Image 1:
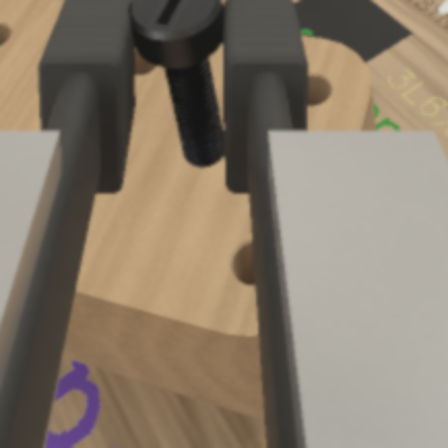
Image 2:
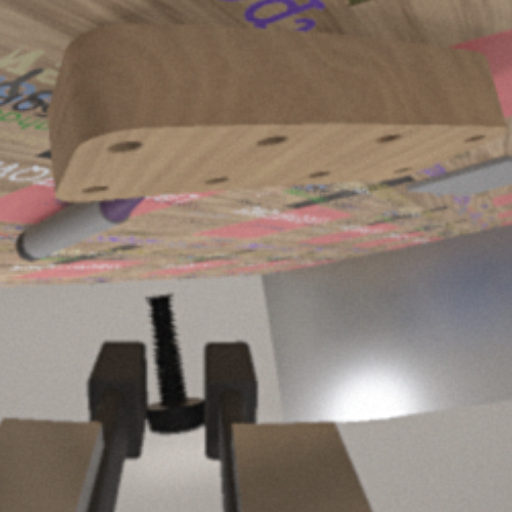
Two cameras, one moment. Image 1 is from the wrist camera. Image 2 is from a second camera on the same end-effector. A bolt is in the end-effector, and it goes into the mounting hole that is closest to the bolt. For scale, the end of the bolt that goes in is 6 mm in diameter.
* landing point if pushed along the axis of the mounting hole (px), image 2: (136, 140)
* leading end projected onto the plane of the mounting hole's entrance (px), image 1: (237, 288)
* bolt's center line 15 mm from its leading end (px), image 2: (169, 371)
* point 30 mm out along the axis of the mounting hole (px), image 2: (145, 289)
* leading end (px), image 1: (204, 150)
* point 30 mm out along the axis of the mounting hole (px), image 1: (227, 133)
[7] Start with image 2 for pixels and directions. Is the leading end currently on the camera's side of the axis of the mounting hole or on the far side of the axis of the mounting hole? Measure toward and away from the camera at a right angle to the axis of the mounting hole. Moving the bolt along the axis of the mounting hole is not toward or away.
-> camera's side
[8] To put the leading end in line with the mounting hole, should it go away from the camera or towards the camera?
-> away
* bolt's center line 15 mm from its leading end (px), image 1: (188, 70)
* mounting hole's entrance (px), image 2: (125, 147)
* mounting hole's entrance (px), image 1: (254, 262)
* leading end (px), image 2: (159, 295)
